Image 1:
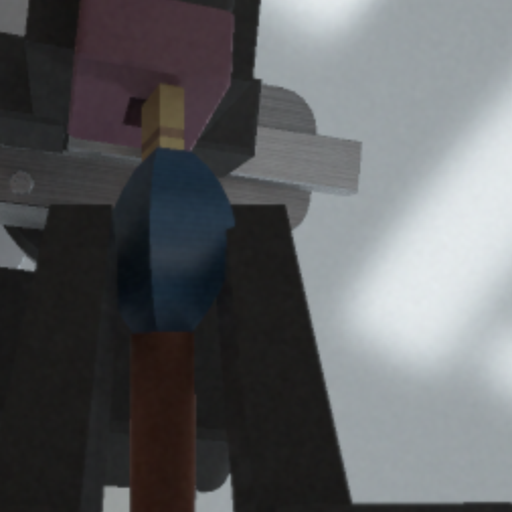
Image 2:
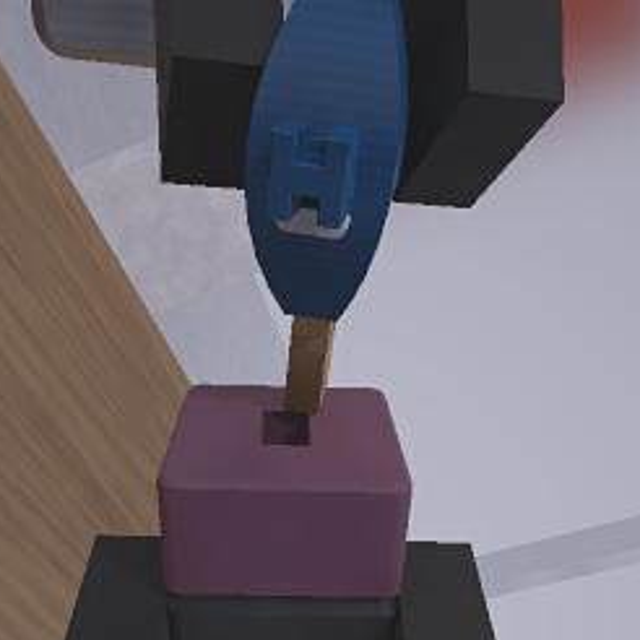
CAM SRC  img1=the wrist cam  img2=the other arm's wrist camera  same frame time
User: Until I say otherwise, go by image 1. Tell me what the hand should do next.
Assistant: Tilt the grasped part's rear end 4 deg left and 4 deg closer to the camera, pivoting on its tip. Turn it 9 deg counterclockwise, as seen from its rear end. Move the grasped part 2.2 mm left and 5.1 mm farther from the camera. Then guide it straight in.
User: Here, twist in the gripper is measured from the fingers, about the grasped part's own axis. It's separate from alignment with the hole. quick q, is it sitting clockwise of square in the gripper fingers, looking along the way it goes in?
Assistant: yes
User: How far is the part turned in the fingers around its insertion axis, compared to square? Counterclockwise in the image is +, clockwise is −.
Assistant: -20°
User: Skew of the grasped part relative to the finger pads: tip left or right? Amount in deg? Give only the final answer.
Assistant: 0 deg
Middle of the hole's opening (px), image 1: [140, 113]
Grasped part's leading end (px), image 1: [162, 96]
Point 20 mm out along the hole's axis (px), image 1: [126, 281]
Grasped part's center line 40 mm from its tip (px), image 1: [161, 477]
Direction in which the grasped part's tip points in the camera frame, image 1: [0.00, -0.99, 0.12]
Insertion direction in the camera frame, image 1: [0.07, -0.98, 0.20]
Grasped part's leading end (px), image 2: [305, 398]
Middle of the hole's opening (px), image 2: [285, 427]
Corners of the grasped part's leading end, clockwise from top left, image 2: [295, 381], [327, 386], [317, 416], [282, 410]
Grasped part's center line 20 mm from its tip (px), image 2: [343, 87]
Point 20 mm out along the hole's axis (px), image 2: [292, 90]
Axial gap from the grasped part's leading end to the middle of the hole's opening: 0.4 mm
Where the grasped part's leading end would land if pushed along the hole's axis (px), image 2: [305, 402]
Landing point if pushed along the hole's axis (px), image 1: [162, 93]
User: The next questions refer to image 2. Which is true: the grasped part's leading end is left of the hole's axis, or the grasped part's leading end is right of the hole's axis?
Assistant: Right
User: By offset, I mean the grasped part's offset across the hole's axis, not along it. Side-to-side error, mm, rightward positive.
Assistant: 1.4 mm
